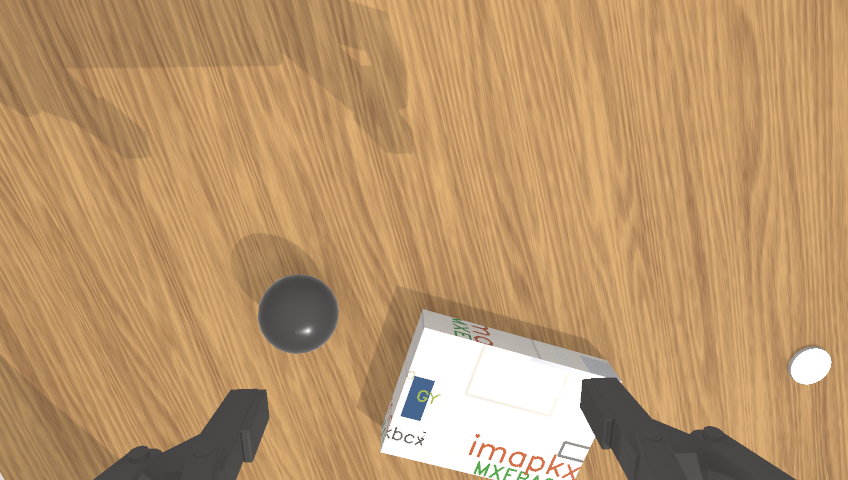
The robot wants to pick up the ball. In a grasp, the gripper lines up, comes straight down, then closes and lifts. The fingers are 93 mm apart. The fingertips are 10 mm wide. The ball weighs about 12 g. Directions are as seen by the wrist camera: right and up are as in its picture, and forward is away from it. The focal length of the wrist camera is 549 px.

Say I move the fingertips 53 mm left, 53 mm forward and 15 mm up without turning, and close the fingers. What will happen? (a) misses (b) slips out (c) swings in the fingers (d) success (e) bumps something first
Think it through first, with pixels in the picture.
Open fingertips: (169, 324) and (407, 317)
Their height above the table: 36 mm
Way in: clear.
Between the pads: nothing. They close 2 mm short of it.
Answer: a
